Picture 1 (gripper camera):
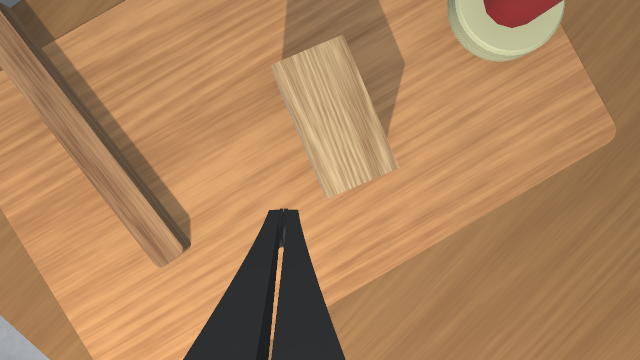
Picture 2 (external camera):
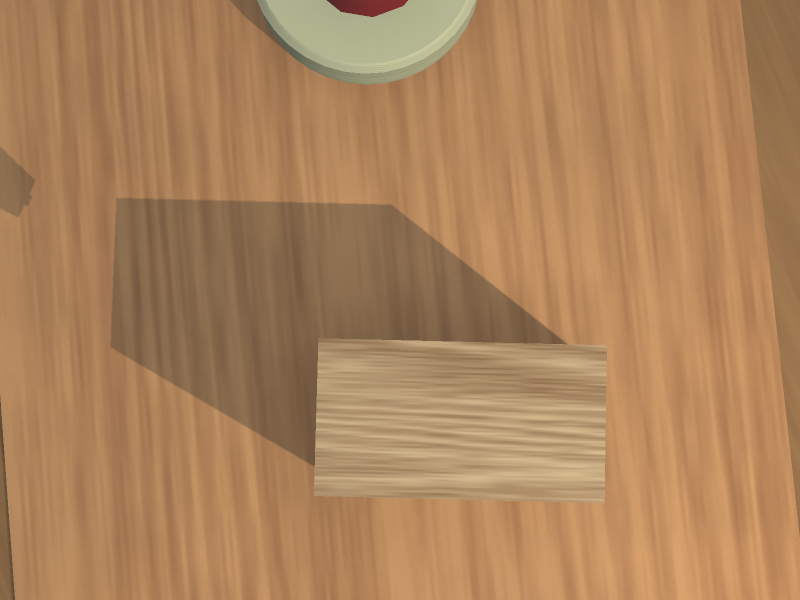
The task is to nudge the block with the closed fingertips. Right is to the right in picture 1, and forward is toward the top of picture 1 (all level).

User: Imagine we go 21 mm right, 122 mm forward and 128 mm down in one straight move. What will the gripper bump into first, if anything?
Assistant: The block
